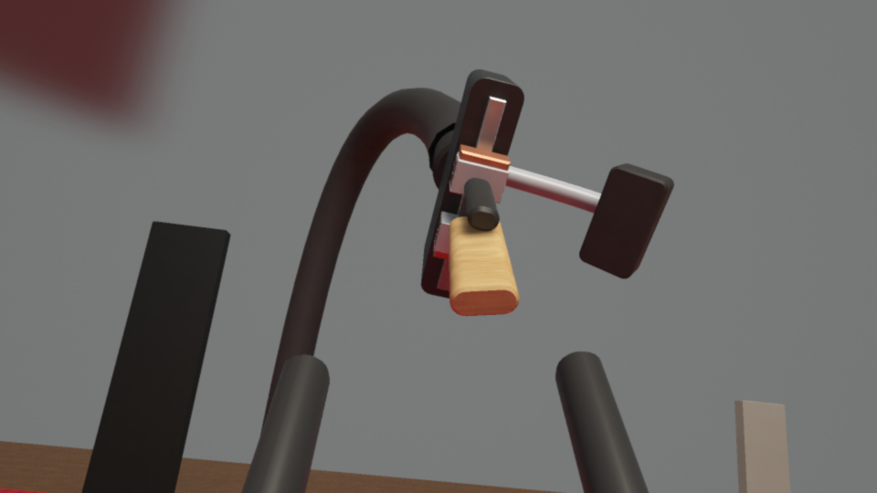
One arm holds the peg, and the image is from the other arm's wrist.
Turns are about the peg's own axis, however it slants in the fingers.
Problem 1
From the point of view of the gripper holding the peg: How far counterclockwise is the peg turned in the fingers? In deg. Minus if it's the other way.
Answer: -17.6

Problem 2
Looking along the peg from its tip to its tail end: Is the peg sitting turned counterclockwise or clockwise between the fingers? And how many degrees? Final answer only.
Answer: Counterclockwise, 17.6°

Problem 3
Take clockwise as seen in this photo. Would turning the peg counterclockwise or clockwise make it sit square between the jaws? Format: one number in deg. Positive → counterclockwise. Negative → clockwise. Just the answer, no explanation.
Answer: -17.6
